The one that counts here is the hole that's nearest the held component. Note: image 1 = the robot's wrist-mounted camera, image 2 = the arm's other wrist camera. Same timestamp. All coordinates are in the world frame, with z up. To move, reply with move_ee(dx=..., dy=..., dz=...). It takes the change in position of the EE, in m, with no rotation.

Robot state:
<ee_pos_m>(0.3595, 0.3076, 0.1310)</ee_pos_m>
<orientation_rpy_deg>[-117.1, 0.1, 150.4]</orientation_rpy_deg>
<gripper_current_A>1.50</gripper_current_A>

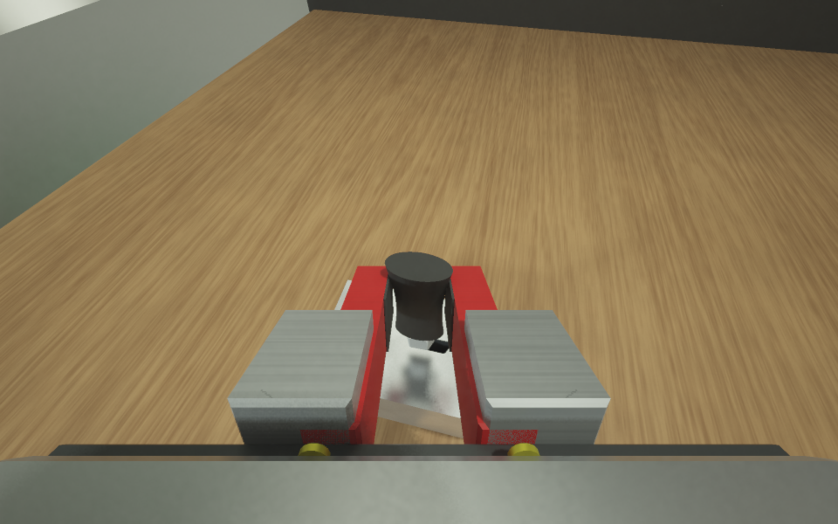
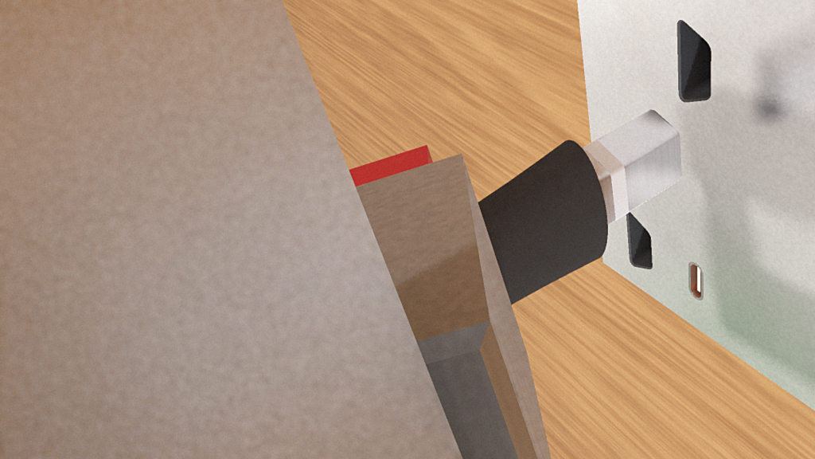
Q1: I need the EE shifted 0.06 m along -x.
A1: move_ee(dx=-0.0600, dy=0.0000, dz=0.0000)
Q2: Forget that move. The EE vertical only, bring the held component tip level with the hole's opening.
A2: move_ee(dx=0.0000, dy=0.0000, dz=-0.0116)
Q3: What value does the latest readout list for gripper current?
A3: 1.50 A
